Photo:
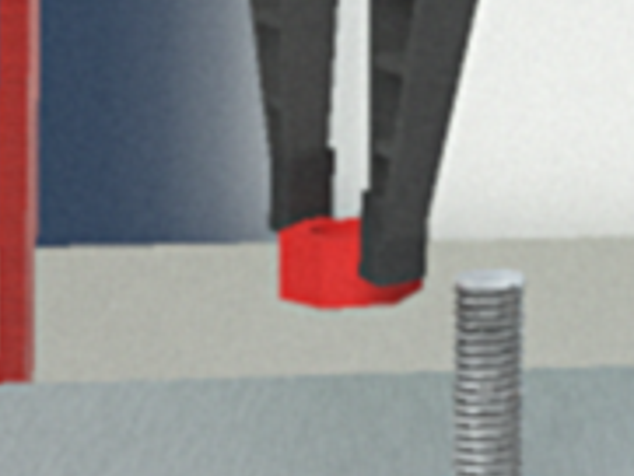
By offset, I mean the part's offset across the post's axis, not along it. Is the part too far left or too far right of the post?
left
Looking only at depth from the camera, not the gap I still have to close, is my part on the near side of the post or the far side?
It's on the near side.
